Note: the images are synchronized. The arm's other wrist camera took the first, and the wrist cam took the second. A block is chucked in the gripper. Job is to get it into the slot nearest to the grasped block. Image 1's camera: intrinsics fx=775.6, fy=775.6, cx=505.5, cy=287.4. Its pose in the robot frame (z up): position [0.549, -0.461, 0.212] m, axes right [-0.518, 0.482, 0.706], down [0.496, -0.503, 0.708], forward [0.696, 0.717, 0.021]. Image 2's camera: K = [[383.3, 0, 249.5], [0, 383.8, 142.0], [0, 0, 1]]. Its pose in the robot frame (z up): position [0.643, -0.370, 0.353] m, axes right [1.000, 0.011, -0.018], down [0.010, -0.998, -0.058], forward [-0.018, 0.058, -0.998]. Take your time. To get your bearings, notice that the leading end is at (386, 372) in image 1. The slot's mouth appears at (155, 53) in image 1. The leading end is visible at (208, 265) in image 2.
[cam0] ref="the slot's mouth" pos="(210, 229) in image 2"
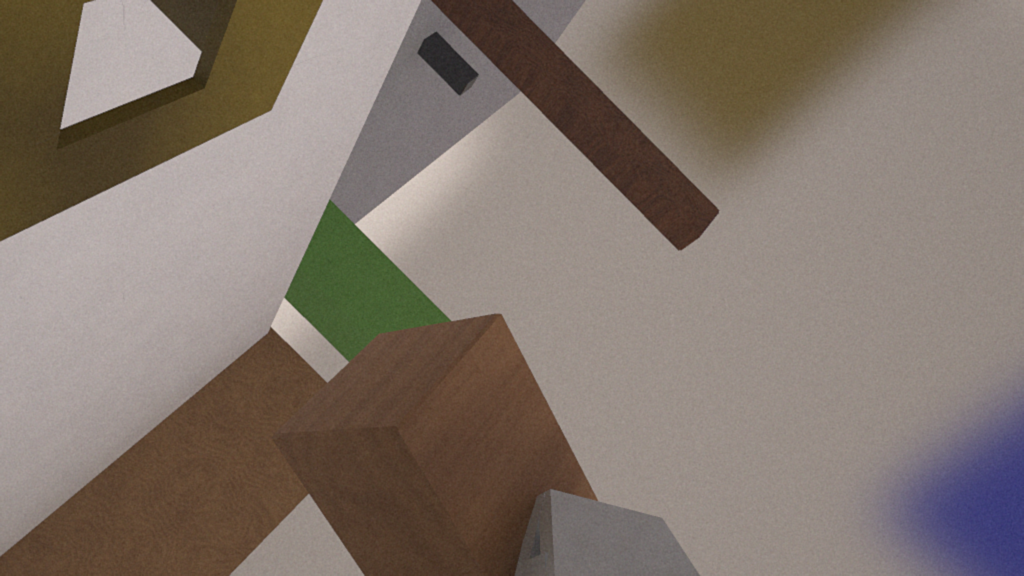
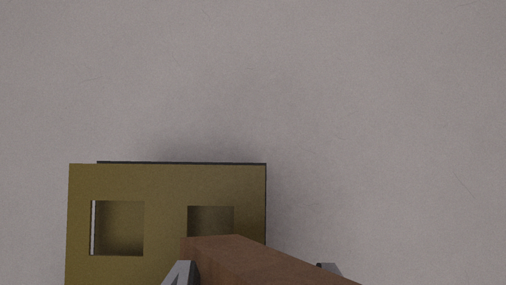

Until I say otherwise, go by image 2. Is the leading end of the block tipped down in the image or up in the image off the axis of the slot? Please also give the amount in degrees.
1 degree down

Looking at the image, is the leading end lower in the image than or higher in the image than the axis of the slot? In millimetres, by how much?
5.4 mm lower

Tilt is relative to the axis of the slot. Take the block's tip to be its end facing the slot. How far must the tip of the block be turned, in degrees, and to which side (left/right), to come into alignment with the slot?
25 degrees, right

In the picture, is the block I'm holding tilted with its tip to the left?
Yes
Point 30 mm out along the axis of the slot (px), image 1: (336, 234)
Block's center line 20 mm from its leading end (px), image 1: (461, 499)
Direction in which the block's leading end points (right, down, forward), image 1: [-0.43, -0.84, -0.33]
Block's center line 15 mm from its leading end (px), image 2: (222, 276)
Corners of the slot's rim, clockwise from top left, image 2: (187, 205), (234, 206), (233, 254), (186, 253)
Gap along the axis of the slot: 45.8 mm
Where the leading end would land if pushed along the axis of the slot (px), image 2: (220, 241)
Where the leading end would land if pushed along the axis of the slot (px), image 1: (109, 97)
